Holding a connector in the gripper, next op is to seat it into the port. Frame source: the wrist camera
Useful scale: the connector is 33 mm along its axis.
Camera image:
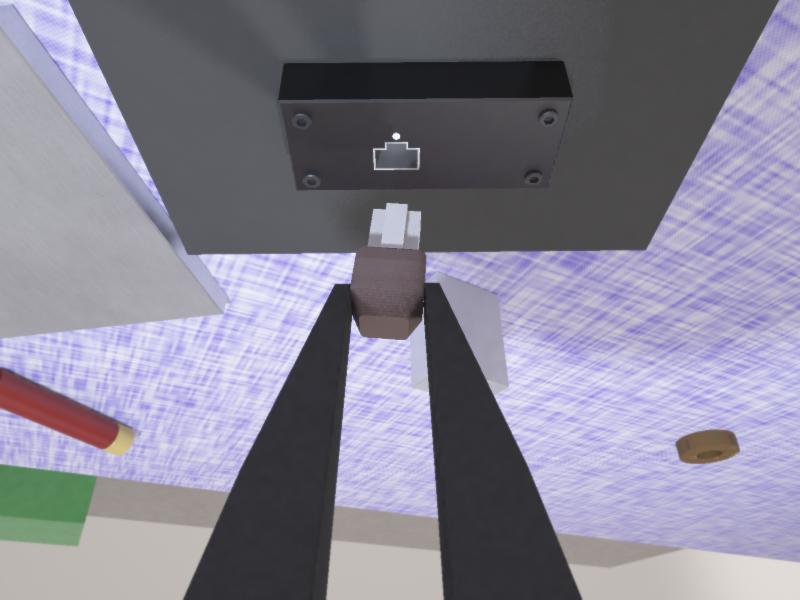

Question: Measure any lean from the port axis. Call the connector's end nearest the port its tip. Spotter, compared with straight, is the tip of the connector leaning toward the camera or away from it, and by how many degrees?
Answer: Away from the camera, 2.8°
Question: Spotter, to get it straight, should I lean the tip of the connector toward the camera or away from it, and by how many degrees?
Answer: Toward the camera, 2.8°
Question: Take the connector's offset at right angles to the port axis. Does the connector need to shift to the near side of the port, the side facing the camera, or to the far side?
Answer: far
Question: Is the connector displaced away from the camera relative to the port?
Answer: No
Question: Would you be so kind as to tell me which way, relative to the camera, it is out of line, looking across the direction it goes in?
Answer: Toward the camera
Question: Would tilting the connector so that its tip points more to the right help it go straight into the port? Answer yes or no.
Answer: no
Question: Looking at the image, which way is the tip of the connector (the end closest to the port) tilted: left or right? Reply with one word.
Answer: right
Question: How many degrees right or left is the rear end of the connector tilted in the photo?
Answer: 5.6° left.
